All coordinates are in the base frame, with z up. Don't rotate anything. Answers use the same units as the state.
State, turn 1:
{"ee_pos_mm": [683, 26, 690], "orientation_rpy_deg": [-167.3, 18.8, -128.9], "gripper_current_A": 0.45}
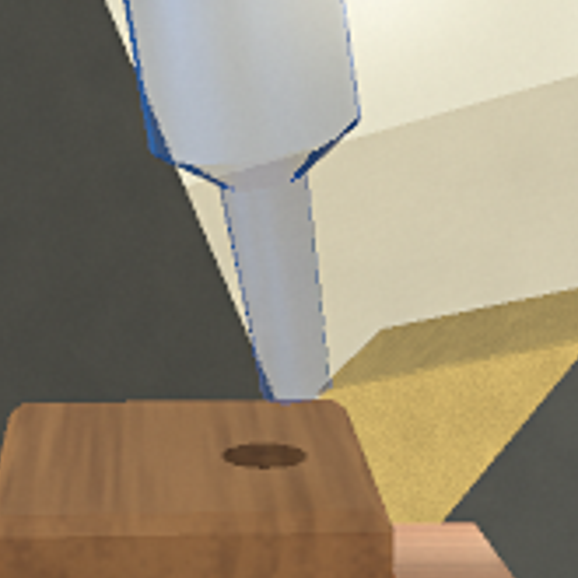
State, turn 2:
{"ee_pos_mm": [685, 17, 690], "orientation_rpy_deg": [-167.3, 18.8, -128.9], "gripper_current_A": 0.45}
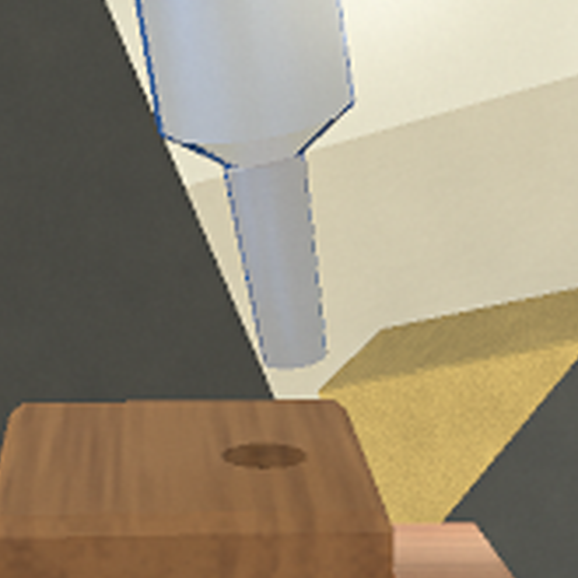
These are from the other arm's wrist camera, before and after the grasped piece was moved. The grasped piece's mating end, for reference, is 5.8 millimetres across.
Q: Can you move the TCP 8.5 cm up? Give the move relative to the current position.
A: [0, 0, 85]
